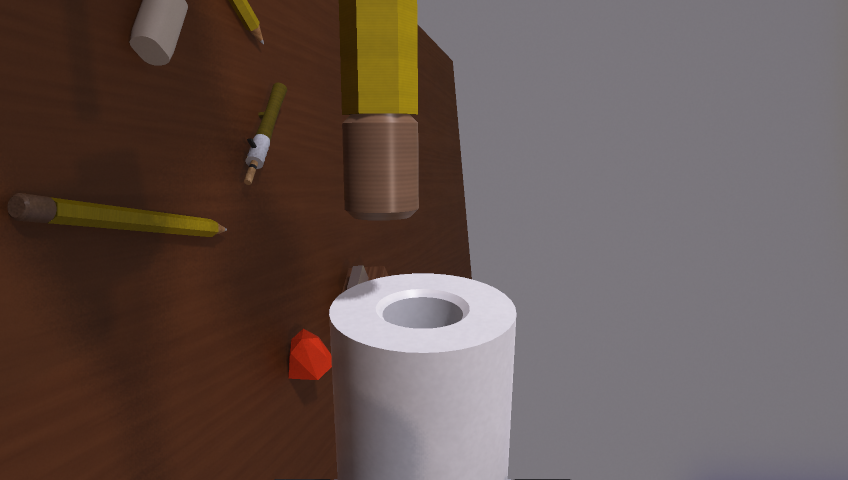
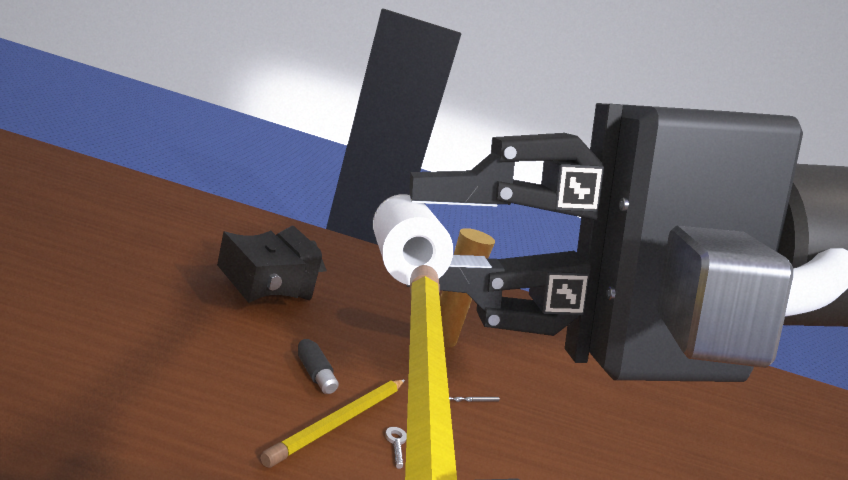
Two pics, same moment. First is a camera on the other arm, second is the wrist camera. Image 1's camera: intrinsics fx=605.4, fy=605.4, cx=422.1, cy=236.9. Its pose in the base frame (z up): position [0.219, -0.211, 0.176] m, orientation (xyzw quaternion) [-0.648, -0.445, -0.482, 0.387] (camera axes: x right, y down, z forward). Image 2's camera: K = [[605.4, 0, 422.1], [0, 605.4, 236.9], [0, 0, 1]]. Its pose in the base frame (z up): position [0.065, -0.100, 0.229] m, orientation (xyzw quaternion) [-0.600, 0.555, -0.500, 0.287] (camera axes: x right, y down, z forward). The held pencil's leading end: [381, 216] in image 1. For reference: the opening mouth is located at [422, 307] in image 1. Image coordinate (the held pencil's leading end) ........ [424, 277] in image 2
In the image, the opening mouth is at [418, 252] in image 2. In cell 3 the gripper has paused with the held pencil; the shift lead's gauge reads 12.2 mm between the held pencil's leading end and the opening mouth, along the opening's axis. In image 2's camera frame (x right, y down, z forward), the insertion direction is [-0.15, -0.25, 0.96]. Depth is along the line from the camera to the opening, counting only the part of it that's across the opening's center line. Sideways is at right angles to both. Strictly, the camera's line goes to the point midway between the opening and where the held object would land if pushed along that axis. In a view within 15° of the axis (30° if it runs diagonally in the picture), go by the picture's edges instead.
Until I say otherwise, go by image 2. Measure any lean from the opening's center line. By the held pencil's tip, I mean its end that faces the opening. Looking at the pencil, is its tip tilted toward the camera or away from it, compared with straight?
away

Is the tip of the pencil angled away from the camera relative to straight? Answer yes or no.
yes

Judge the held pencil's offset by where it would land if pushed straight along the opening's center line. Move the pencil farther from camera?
No

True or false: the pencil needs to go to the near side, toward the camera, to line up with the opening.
True

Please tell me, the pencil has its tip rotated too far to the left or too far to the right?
Too far to the right.

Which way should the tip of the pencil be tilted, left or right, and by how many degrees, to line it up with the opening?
Left, 8 degrees

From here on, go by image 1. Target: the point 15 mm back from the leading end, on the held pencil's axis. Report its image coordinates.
[379, 89]

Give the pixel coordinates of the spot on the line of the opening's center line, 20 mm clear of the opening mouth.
[422, 152]

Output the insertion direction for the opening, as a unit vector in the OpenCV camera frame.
[0.00, 0.95, 0.31]

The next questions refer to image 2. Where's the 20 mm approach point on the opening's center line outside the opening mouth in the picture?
[428, 269]

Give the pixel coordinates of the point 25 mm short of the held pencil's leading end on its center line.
[425, 305]

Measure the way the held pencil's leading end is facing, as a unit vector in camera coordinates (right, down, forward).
[-0.01, -0.25, 0.97]

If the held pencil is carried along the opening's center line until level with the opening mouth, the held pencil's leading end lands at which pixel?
[418, 266]

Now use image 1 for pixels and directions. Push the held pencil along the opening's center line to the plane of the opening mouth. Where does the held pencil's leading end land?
[383, 308]

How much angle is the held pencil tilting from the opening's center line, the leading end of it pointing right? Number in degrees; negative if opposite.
0
